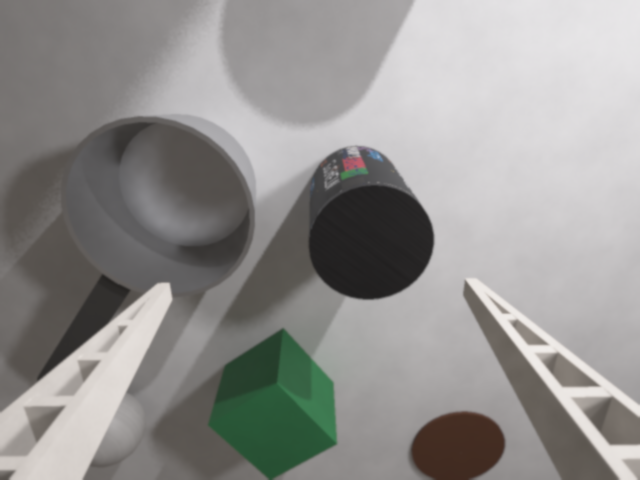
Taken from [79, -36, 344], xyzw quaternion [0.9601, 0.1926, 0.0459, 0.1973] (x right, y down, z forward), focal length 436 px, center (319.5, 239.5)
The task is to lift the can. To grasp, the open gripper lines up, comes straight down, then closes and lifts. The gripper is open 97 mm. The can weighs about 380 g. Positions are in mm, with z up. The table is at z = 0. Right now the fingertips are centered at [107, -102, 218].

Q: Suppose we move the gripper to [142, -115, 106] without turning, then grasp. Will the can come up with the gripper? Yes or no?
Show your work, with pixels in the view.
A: Open fingertips: [280, 233] and [443, 231]
Their height above the table: 106 mm
Way in: clear.
The fingers overlap it by 4 mm from their tips.
Width at the pads: 73 mm
Once gripped, the pads press on it about 5° from head-on.
Weight: about 380 g
Center of mass: [362, 213], 7 mm horizontally from the middle of where it's gripped
The pads can hold that.
Answer: Yes

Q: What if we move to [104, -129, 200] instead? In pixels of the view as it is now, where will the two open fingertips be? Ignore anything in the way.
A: [158, 322] and [407, 318]

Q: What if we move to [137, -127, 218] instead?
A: [231, 373] and [499, 369]

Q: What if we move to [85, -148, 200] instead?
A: [97, 344] and [341, 340]
